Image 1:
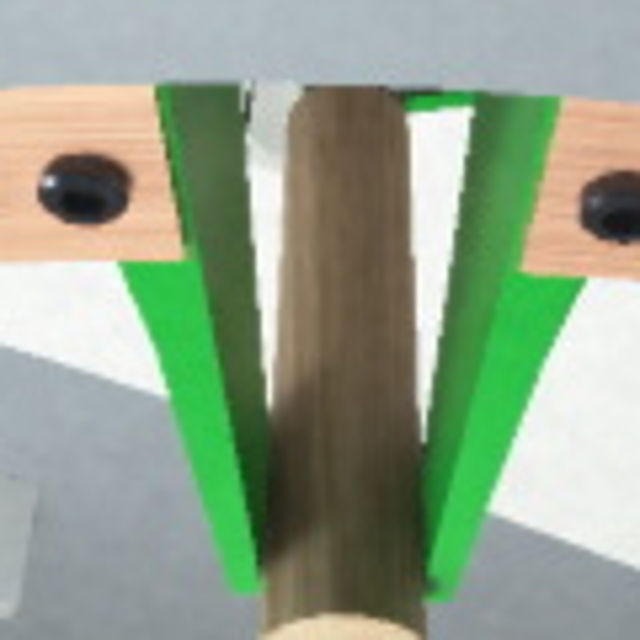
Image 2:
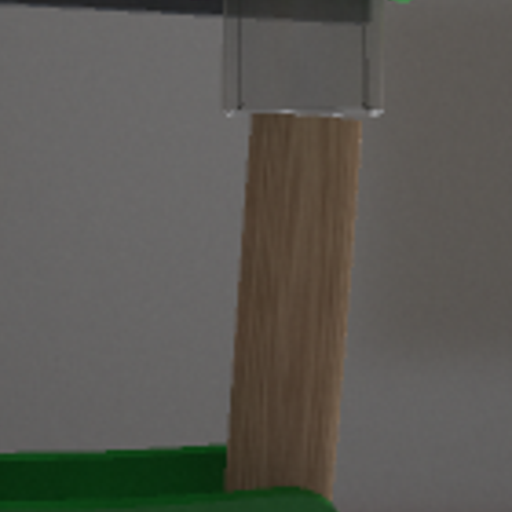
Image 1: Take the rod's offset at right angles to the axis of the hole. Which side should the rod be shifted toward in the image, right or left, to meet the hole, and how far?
Left, 4.7 mm

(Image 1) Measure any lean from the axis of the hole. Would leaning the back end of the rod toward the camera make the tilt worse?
Yes

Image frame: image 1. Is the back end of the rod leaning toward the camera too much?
Yes
